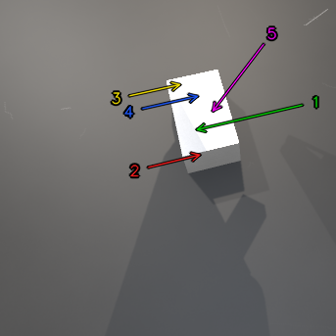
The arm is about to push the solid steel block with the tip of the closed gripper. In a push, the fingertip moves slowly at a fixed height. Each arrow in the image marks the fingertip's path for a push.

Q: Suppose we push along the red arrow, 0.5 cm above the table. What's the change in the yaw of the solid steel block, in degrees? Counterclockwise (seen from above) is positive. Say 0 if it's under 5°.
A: 29
